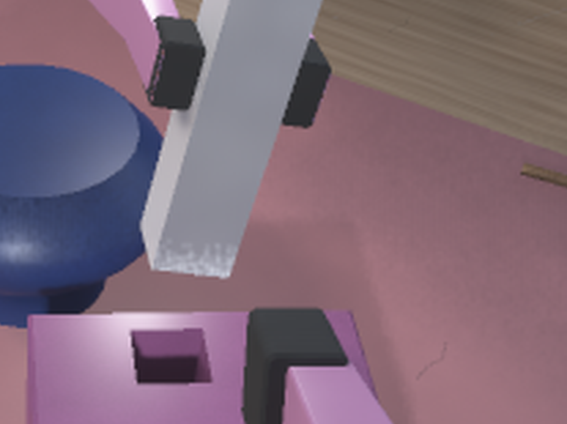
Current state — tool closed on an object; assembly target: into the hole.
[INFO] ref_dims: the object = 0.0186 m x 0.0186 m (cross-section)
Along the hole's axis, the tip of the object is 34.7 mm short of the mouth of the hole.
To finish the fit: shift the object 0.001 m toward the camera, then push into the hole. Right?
Not yet. Tilt the object's upper end 8° left and 10° toward the camera, pivoting on its tip. Then make that move, and guide it straight in.
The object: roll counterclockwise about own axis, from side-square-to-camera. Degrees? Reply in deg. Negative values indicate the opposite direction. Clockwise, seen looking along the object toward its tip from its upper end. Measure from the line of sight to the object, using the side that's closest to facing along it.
+19
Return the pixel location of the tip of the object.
(183, 251)
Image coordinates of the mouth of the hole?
(170, 356)
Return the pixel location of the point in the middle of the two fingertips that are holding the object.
(240, 86)
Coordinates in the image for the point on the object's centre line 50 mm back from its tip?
(243, 56)
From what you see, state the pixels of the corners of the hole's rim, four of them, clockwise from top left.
(129, 329), (202, 328), (212, 383), (136, 384)
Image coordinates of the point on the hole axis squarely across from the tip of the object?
(184, 255)
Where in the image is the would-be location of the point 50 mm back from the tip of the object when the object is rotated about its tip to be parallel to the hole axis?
(208, 71)
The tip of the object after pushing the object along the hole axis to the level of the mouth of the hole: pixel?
(169, 351)
